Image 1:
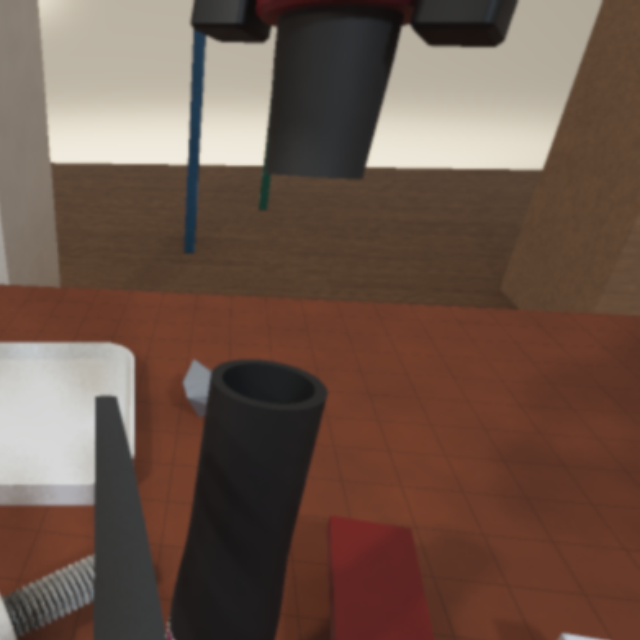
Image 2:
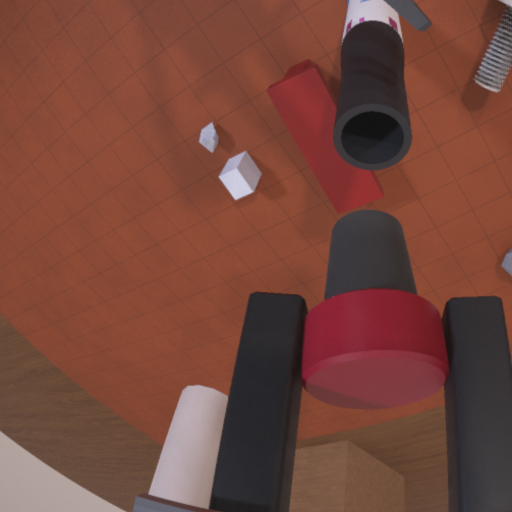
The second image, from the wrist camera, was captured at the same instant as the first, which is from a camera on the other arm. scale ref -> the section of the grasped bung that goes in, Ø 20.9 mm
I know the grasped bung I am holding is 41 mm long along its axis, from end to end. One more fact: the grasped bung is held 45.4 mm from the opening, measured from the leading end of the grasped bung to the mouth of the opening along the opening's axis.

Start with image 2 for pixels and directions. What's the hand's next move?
Swing the grasped bung's rear end 3° left and 3° to the near side, pivoting on its tip. Shift the grasped bung 1 mm right. Then guide it straight in.
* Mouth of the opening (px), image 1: [268, 382]
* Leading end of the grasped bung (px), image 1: [313, 175]
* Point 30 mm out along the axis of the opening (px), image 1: [292, 253]
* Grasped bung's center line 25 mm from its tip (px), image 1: [337, 26]
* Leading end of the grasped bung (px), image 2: [367, 234]
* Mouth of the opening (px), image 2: [372, 138]
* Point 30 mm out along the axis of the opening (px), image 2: [372, 196]
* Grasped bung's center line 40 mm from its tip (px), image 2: [375, 381]
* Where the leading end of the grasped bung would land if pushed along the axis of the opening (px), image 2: [368, 137]
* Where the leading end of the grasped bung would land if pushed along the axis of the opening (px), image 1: [272, 384]
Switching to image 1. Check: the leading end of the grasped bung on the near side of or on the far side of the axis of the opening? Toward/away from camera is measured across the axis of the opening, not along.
Near side
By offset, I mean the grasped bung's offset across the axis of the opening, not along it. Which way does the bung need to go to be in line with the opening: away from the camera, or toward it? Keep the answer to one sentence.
It needs to go away from the camera.
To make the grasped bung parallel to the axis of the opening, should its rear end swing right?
Yes
